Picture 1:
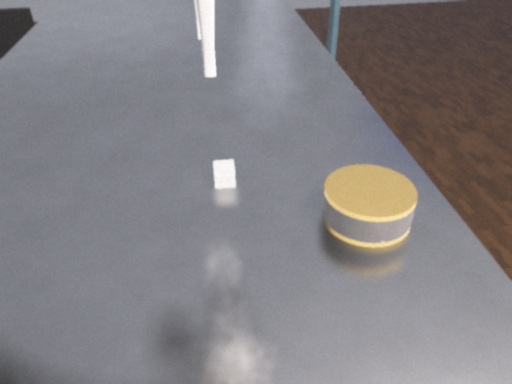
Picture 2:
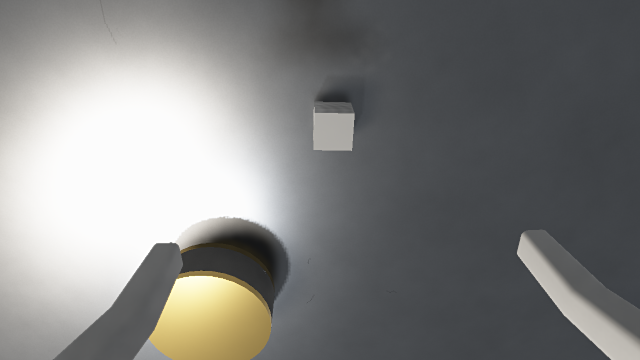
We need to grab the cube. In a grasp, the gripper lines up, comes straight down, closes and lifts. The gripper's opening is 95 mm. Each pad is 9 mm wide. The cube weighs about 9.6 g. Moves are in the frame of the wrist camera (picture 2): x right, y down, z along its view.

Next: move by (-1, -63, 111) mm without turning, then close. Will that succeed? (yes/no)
no

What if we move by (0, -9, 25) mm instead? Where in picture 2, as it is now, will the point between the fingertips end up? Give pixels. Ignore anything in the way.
(345, 212)

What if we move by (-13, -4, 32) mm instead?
(308, 224)

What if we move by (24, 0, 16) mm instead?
(423, 241)

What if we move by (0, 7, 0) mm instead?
(351, 273)

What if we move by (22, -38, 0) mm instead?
(428, 113)

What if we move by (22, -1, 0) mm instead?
(427, 247)

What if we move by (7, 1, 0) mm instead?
(377, 252)
